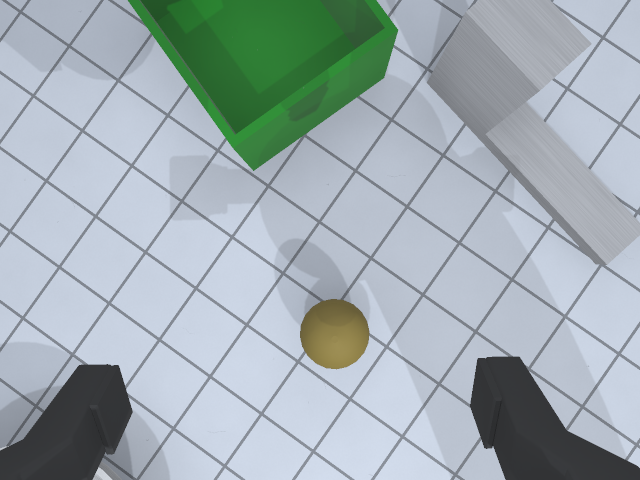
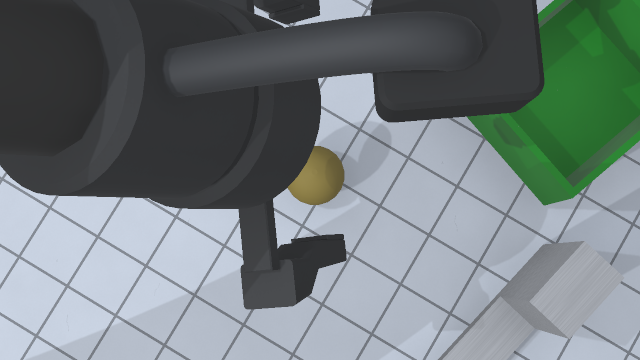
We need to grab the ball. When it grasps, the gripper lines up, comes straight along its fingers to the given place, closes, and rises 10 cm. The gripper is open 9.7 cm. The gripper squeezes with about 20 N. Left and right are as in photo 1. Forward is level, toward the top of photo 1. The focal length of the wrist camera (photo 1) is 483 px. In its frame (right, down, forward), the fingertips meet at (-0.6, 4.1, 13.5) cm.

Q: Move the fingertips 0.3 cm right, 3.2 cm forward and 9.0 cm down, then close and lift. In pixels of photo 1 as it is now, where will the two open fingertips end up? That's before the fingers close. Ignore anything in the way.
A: (215, 266) and (422, 261)

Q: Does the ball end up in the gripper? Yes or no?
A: No
